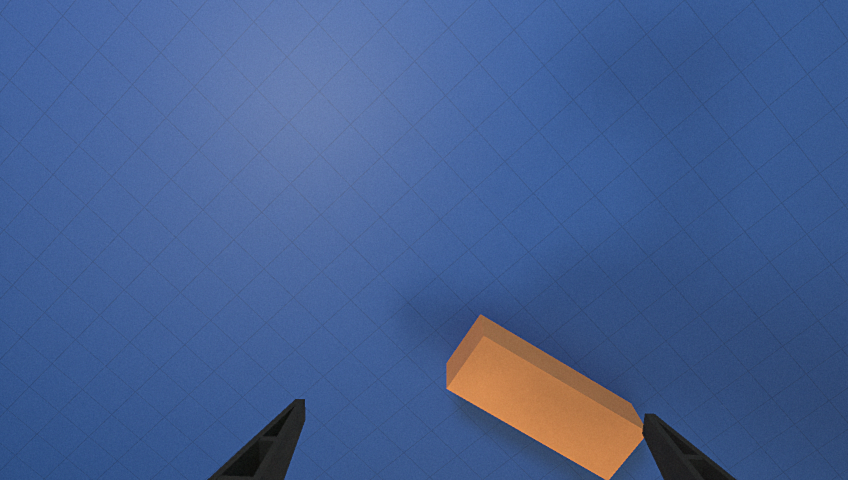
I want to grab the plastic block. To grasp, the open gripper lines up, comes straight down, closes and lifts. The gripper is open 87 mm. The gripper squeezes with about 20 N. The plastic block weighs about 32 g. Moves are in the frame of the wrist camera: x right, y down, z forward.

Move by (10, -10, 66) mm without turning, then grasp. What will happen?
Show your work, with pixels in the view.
Open fingertips: (368, 331) and (601, 340)
Their height above the table: 9 mm
Way in: clear.
The fingers overlap it by 11 mm from their tips.
They meet a corner or a slope.
That's too steep for friction to hold.
Answer: It slips out as the fingers close.

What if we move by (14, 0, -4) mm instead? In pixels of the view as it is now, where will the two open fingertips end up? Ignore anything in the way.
(359, 413) and (707, 428)

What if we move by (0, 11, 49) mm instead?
(335, 397) and (587, 407)
